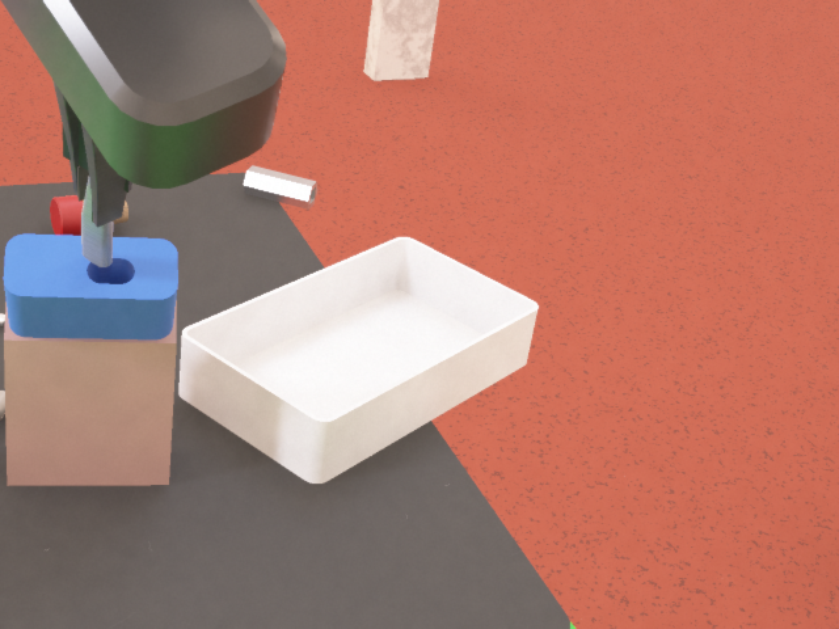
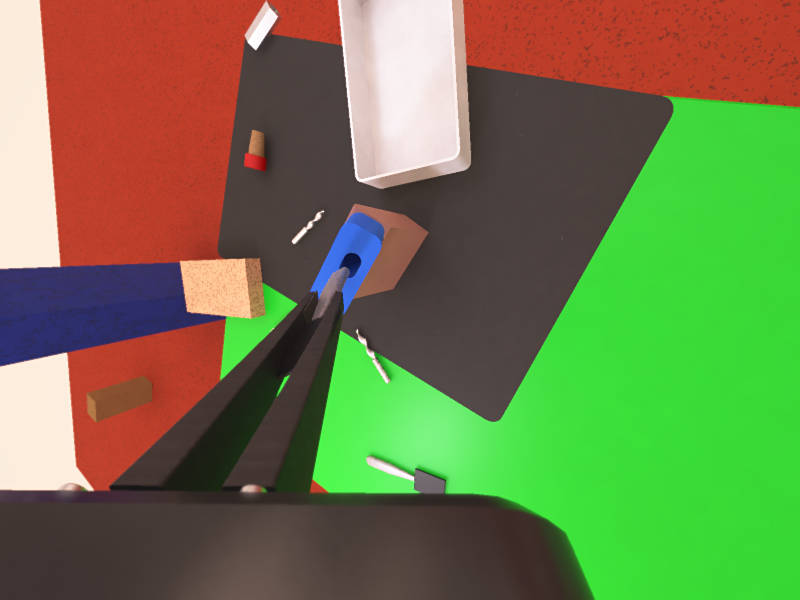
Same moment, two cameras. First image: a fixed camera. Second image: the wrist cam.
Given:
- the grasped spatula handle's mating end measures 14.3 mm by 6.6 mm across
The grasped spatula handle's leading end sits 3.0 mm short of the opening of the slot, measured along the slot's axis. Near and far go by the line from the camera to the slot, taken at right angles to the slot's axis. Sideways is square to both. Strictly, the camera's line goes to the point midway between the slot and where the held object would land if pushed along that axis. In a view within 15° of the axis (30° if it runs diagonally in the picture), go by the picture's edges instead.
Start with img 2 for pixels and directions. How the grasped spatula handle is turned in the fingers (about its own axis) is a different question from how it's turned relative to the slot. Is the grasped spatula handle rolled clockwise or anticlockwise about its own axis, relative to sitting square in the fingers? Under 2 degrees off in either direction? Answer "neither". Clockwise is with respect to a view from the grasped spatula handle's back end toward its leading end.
anticlockwise
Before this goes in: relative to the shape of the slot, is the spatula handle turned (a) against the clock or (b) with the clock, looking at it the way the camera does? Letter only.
b
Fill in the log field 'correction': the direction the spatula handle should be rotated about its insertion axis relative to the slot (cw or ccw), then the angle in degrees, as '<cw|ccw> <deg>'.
ccw 31.4
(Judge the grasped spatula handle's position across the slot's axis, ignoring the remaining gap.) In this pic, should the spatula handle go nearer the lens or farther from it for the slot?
Nearer
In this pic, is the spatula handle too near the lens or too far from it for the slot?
Too far
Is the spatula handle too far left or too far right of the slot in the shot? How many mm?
Left, 3.5 mm
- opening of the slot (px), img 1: (110, 271)
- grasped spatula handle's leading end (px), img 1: (97, 260)
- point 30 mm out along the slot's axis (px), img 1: (111, 236)
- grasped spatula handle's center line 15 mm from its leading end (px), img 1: (97, 243)
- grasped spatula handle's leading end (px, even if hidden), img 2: (341, 271)
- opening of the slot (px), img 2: (350, 265)
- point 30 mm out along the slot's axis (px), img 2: (342, 281)
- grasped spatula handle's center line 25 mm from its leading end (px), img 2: (334, 285)
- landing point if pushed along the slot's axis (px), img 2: (342, 270)
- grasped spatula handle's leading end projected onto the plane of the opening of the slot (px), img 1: (97, 264)
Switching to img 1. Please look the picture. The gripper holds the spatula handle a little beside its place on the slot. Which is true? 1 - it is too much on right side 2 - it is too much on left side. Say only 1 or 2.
2
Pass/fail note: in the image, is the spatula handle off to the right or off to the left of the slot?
Off to the left
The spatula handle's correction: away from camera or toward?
Toward the camera.
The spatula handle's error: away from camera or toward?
Away from the camera.
